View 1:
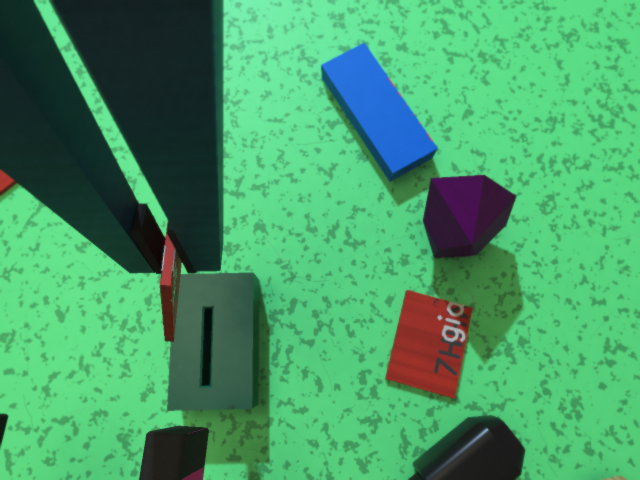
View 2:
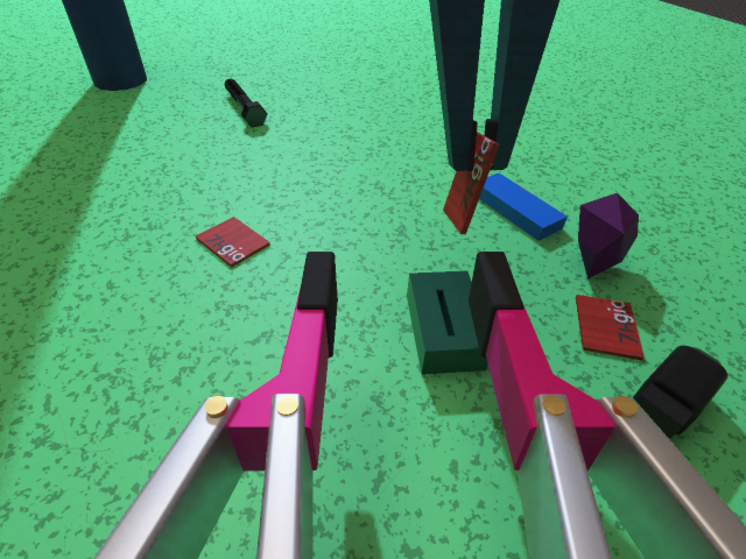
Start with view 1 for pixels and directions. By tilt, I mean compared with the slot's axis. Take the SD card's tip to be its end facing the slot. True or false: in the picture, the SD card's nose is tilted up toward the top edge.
False
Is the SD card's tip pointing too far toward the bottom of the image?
Yes
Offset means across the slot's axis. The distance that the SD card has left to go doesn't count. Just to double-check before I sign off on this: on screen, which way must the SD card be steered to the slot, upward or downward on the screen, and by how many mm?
Downward, 11.5 mm
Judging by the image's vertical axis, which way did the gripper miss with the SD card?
Up
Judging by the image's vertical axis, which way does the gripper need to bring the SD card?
Down
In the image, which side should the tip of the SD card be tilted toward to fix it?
Right
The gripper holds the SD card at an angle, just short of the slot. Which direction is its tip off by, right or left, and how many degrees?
Left, 14 degrees
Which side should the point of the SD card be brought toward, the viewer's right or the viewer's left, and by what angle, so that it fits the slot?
The viewer's right, 14°
